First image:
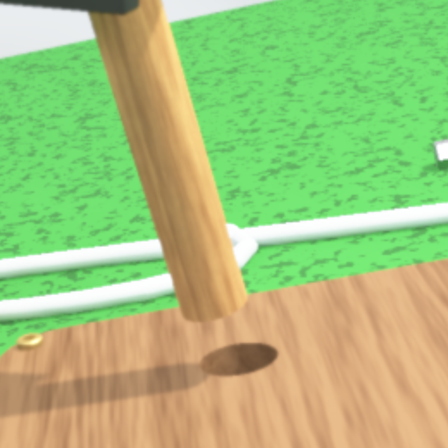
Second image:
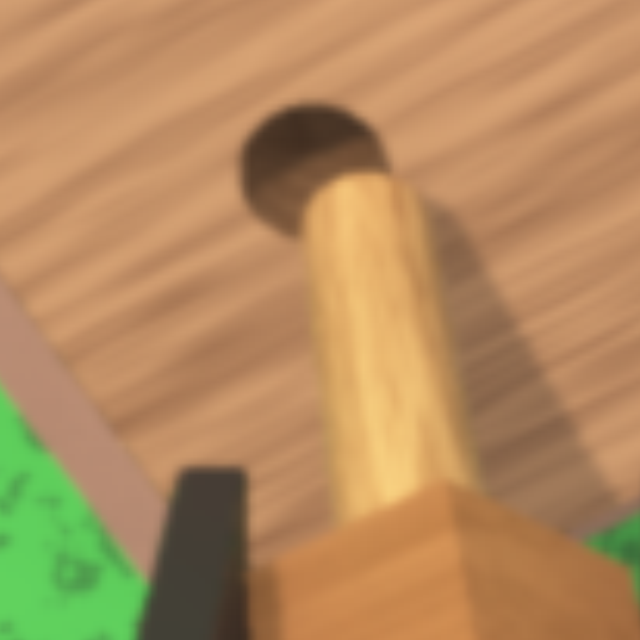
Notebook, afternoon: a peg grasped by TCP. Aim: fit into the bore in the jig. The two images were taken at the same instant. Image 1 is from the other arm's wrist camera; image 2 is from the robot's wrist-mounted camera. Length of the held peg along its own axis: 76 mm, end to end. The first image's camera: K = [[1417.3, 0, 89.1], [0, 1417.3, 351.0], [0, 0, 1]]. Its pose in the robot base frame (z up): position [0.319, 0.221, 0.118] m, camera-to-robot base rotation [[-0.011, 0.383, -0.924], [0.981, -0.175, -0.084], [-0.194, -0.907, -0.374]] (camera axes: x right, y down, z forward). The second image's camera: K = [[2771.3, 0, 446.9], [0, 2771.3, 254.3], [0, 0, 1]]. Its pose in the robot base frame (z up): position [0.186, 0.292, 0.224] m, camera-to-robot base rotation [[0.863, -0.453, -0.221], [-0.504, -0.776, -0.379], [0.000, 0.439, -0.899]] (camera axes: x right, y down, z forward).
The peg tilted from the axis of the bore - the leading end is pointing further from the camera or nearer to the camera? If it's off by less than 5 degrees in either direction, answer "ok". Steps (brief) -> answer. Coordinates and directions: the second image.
Leading end at (366, 231)
30 mm back along its center line: (404, 473)
If it were straight, that would be at (353, 446)
The difference has a component of 24.3 px further from the camera
At about 14.33 px/mm, that's 24.3 / 14.33 = 1.7 mm
Its back end leans asin(1.7 / 30) = 3° that way, so its leading end points nearer to the camera
Final answer: ok

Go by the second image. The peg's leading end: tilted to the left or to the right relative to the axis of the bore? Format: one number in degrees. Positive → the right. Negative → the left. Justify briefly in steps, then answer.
Leading end at (366, 231)
30 mm back along its center line: (404, 473)
If it were straight, that would be at (353, 446)
The difference has a component of 53.0 px to the right
At about 16.54 px/mm, that's 53.0 / 16.54 = 3.2 mm
Its back end leans asin(3.2 / 30) = 6° that way, so its leading end points to the left
Final answer: -6
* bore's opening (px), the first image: (238, 359)
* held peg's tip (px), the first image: (214, 305)
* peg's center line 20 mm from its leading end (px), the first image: (174, 171)
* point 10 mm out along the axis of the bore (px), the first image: (227, 293)
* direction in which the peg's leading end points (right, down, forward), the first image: [0.30, 0.86, 0.41]
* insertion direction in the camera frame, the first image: [0.19, 0.91, 0.37]
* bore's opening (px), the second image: (314, 173)
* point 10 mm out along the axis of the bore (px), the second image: (308, 232)
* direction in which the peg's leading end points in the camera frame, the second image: [-0.10, -0.49, 0.86]
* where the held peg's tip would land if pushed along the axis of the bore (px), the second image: (370, 173)
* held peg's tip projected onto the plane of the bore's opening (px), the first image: (226, 371)
